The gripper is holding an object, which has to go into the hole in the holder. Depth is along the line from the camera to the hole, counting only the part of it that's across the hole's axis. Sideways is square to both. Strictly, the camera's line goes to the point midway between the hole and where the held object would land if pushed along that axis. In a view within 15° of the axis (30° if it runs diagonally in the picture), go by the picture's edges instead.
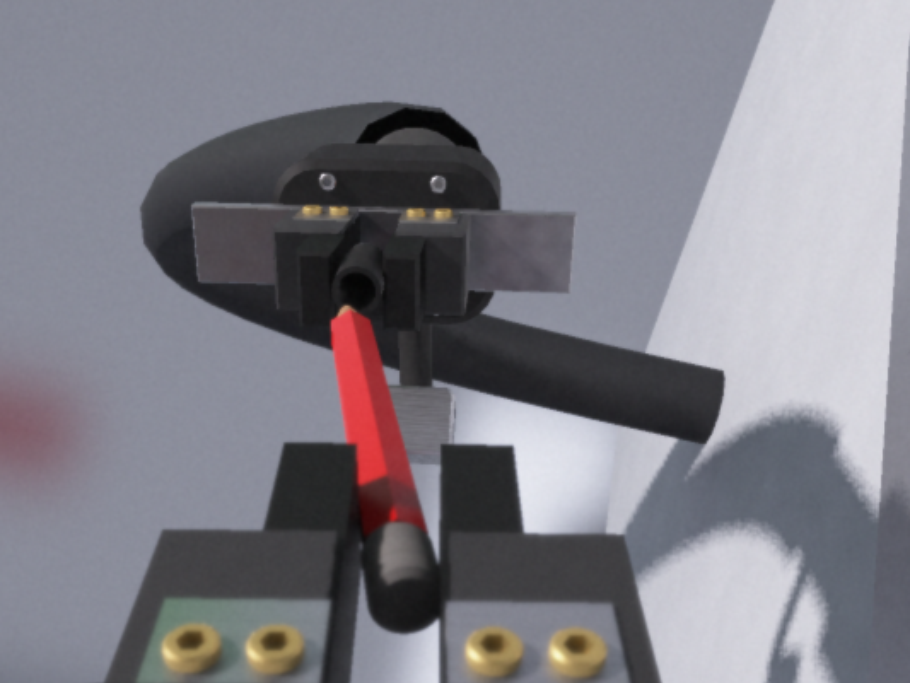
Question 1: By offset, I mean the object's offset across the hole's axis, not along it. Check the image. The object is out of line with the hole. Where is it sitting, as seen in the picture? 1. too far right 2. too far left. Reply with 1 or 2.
2
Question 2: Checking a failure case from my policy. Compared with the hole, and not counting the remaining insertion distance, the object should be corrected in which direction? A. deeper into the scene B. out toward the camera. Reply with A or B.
A
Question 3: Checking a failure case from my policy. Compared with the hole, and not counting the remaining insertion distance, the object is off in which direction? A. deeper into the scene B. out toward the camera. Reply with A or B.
B
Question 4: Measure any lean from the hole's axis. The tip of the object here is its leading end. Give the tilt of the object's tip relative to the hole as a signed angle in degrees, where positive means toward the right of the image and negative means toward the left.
-8°
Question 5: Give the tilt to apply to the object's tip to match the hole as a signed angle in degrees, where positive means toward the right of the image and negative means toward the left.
+8°
